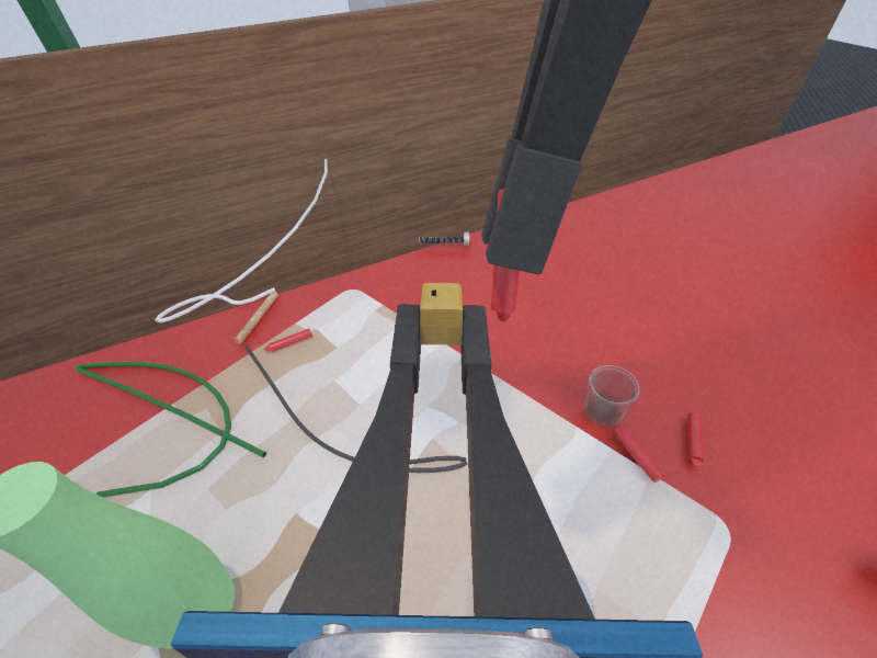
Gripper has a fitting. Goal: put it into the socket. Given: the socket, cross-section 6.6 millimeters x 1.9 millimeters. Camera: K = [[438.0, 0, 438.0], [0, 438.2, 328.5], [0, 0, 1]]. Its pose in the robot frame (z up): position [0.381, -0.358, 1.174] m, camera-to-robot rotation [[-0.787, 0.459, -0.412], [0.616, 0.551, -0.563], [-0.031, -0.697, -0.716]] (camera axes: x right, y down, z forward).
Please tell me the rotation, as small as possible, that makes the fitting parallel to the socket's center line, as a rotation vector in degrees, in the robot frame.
[0, 0, 0]
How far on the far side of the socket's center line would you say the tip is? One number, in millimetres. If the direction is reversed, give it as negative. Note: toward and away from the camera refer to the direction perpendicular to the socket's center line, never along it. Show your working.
Tip at (501, 320), socket at (433, 292)
Gap along the axis ≈ 0.2 mm
Pushed straight in, it lands at (501, 320)
Its miss has a component of 24.8 px closer to the camera
Scale that way ≈ 1.28 px/mm
Offset = 24.8 / 1.28 = 19.4 mm
So: -19.4
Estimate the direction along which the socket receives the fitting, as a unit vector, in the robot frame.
[0.20, 0.20, -0.96]
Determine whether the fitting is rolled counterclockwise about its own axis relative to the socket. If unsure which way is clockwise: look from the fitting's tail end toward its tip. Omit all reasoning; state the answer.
yes
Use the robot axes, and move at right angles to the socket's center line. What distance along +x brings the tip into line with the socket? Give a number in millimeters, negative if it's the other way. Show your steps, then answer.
Move right ≈ -23.7 mm, along [-0.74, 0.67, -0.02]
Move farther from the camera ≈ 19.3 mm, along [-0.64, -0.71, -0.28]
x: -23.7 × -0.74 + 19.3 × -0.64 = 5.2 mm
So: +5.2
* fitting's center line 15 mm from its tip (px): (505, 277)
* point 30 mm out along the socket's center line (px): (434, 211)
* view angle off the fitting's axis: 62 degrees
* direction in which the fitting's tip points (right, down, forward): [-0.01, 0.87, 0.49]
